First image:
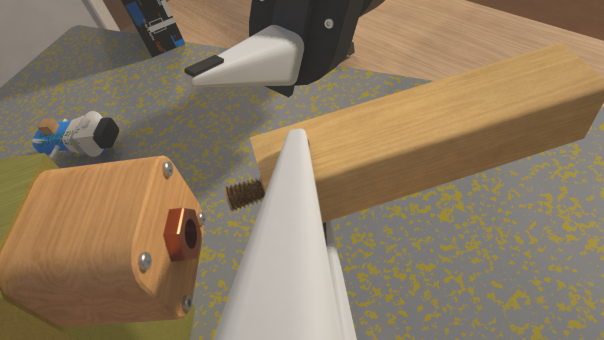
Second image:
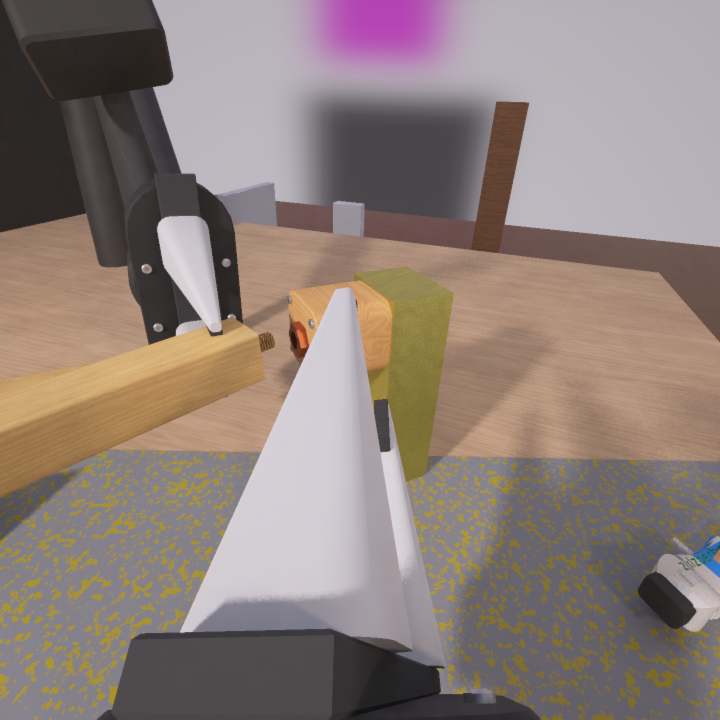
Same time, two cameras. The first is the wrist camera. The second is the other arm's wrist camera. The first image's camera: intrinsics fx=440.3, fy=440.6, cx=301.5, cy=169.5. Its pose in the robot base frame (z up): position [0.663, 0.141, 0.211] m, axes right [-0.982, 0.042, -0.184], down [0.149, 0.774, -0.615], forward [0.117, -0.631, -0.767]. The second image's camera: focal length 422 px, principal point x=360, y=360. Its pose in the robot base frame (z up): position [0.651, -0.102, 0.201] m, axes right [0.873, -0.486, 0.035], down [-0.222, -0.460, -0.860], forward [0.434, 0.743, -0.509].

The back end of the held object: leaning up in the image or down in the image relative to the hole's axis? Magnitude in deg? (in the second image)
down, 9.9°

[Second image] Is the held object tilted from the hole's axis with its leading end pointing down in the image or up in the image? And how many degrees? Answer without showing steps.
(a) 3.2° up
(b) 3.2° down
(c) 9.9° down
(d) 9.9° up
d
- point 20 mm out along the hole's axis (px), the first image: x=255, y=227

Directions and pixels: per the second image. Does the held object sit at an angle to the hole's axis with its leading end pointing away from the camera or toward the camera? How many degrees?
away, 13.0°

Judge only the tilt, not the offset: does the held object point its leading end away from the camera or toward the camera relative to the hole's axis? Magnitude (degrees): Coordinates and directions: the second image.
away, 13.0°

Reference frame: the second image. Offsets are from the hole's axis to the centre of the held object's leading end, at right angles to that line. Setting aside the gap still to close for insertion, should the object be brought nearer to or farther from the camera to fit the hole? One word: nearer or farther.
farther

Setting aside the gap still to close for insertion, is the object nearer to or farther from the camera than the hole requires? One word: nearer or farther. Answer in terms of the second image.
nearer
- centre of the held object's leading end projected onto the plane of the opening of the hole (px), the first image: x=186, y=204
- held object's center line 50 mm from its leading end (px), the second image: x=159, y=382
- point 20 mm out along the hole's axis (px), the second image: x=253, y=348
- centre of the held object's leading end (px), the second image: x=270, y=339
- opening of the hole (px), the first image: x=191, y=233

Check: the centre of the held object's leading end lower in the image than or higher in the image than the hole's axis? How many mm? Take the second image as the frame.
higher, 2.5 mm
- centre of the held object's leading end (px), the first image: x=228, y=199
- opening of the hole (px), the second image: x=294, y=340
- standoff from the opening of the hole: 13.0 mm
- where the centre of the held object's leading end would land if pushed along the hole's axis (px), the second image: x=298, y=334
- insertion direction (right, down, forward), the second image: [0.89, -0.20, 0.40]
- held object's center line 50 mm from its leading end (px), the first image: x=387, y=149

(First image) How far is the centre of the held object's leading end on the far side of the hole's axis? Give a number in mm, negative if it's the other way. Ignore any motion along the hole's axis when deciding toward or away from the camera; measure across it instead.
-1.6

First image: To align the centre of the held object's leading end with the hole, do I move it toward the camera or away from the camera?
away

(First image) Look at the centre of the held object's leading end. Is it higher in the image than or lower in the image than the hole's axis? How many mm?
higher, 9.0 mm
